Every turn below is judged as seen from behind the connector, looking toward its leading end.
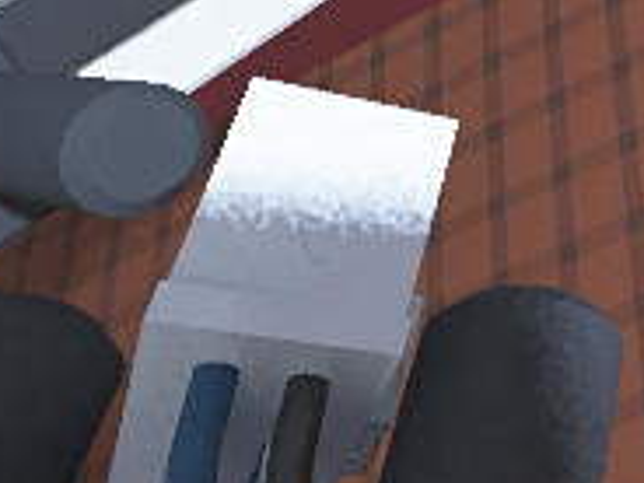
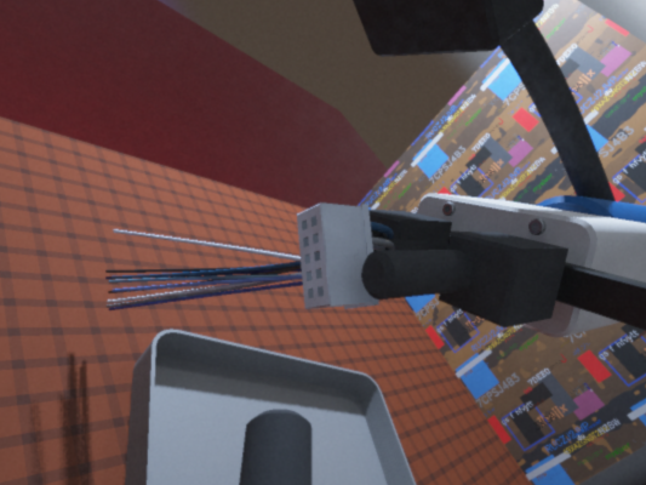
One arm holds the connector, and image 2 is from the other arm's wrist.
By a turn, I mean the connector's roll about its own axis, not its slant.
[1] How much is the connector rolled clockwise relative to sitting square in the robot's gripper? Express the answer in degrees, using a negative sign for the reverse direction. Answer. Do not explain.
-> +24
